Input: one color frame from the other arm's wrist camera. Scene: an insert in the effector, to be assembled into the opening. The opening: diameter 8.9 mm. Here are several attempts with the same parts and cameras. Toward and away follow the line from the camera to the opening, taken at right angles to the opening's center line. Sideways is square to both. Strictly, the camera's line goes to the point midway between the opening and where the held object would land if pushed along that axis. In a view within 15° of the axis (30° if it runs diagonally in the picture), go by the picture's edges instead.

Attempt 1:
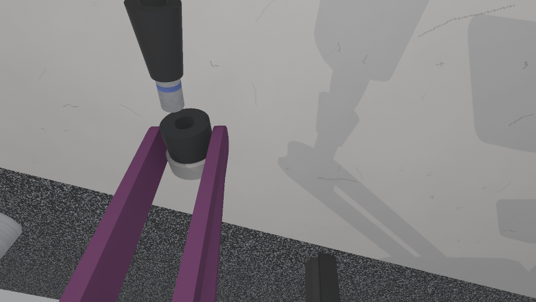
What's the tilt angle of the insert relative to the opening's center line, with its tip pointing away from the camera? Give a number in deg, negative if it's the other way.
3

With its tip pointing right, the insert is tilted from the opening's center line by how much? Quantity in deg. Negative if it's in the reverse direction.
-5

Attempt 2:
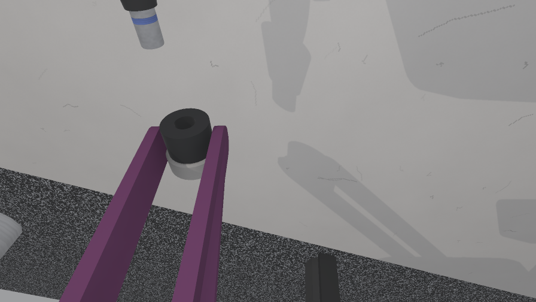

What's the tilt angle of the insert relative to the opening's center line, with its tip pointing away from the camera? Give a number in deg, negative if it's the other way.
0

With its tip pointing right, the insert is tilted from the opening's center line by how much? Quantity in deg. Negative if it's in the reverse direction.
0

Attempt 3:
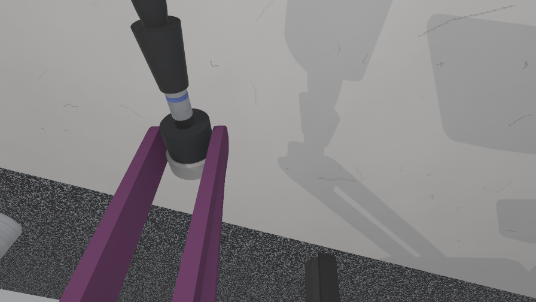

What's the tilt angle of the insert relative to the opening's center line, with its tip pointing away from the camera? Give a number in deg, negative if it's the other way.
0

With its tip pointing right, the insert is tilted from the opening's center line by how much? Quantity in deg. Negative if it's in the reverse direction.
0

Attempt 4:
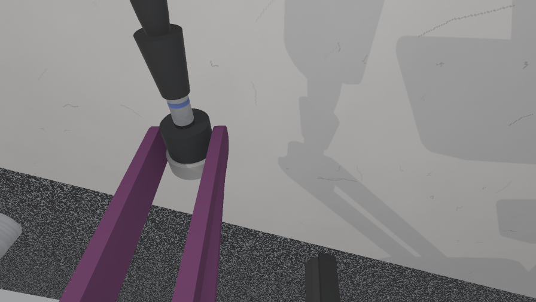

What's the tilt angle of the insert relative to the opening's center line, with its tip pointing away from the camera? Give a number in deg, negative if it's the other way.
0

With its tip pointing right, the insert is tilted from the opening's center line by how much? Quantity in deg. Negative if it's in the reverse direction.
0
